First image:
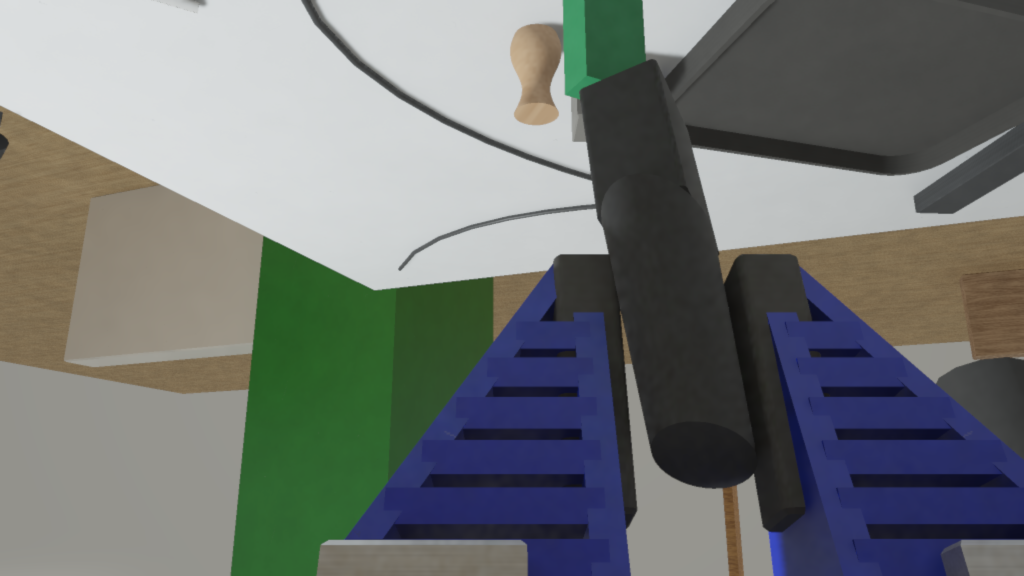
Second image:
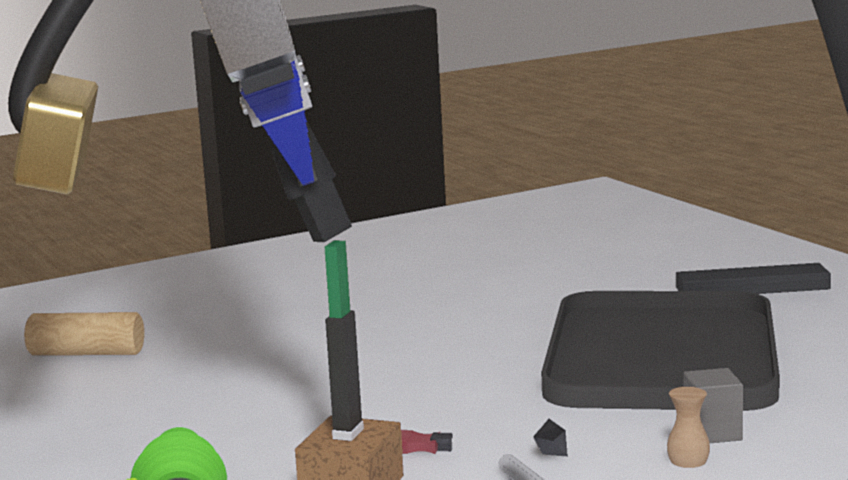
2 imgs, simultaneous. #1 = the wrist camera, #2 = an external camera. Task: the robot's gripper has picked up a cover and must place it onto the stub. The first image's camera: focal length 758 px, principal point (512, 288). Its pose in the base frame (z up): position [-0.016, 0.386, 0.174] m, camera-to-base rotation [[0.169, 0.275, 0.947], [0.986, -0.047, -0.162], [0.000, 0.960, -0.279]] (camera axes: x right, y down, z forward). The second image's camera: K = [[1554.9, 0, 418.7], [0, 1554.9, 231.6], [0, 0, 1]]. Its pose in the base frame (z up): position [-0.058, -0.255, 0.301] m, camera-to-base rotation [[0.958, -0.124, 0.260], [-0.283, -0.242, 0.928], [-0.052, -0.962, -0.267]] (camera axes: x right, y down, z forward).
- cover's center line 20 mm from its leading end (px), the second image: (314, 193)
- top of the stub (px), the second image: (335, 243)

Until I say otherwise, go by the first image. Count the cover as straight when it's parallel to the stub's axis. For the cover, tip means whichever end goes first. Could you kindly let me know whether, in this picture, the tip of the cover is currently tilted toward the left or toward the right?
The tip is tilted toward the left.

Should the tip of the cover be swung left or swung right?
It should be swung right.
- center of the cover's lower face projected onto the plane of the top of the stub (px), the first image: (634, 92)
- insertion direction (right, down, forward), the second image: [0.05, 0.96, 0.27]

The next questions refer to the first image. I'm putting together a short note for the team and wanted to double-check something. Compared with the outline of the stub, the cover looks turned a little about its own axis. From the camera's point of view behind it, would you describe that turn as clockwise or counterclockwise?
Clockwise

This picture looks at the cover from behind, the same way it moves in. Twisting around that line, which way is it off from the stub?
Clockwise.
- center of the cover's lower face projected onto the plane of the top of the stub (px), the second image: (333, 241)
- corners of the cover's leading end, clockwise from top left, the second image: (312, 242), (341, 226), (353, 226), (324, 242)

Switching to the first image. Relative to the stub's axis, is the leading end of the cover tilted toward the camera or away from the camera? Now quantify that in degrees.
away, 18.5 degrees
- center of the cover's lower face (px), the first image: (635, 111)

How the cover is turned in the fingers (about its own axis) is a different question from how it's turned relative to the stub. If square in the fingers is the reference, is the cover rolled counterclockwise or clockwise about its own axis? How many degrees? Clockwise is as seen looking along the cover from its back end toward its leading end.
counterclockwise, 27.4 degrees
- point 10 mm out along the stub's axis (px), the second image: (333, 221)

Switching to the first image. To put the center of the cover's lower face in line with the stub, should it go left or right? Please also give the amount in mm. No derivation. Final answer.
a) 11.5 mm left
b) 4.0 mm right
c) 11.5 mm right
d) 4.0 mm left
d
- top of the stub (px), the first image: (606, 94)
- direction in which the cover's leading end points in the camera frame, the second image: [0.38, 0.89, 0.24]
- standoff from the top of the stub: 3.1 mm
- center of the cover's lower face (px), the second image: (332, 234)
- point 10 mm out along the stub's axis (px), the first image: (608, 157)
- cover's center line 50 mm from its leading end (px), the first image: (701, 439)
